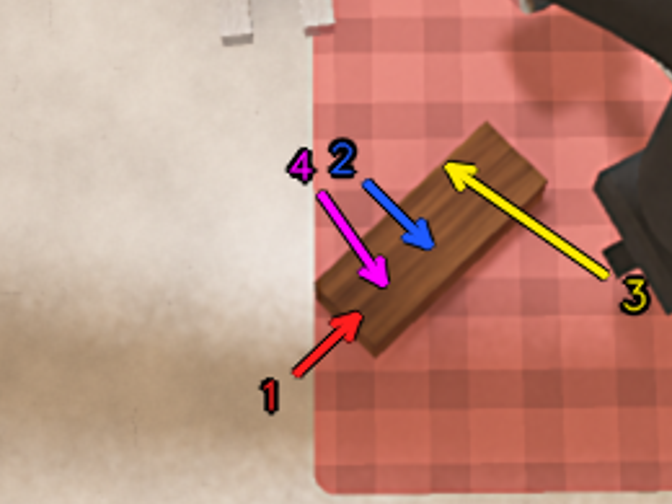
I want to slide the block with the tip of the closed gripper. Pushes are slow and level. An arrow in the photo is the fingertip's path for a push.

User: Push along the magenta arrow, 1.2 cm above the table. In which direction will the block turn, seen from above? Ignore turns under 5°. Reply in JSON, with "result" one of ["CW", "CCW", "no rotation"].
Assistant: {"result": "CCW"}
